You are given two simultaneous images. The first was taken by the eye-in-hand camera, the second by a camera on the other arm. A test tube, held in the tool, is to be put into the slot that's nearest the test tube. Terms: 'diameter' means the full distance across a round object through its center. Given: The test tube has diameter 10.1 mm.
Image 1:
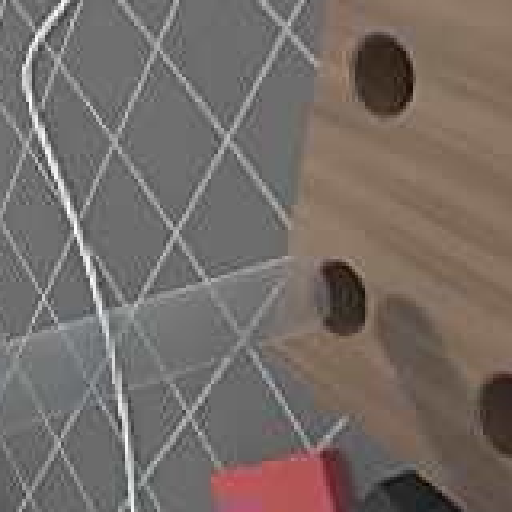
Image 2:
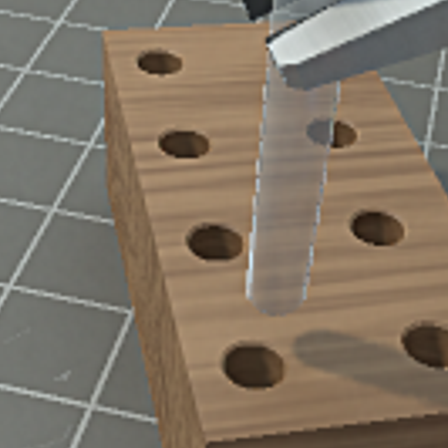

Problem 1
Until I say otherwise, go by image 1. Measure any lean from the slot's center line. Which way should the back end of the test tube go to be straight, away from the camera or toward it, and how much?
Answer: Toward the camera, 6 degrees.
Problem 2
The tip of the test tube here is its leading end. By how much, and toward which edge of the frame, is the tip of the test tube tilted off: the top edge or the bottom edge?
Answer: 5° toward the top edge
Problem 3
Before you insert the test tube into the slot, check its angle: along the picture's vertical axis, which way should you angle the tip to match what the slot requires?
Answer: Down
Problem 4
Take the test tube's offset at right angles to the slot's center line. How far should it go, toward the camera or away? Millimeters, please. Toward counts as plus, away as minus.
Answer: -6.4 mm
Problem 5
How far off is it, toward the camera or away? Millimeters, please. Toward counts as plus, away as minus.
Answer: +6.4 mm
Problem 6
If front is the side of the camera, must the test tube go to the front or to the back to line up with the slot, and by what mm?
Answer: To the back, 6.4 mm.
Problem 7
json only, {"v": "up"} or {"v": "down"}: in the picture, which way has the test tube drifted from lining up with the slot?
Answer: {"v": "up"}
